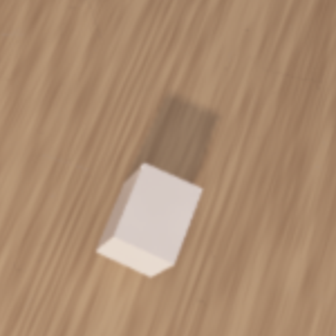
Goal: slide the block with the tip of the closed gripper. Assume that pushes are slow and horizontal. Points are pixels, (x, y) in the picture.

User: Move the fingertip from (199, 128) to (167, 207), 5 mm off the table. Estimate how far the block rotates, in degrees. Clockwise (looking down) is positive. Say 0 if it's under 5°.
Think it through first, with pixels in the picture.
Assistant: In the picture, it goes mostly down.
The center of mass is at (147, 221). Projected to the push's height, it's at (141, 225).
The push's line passes right of the center of mass.
Pushing down, right of the center of mass, turns it clockwise.
Answer: 24
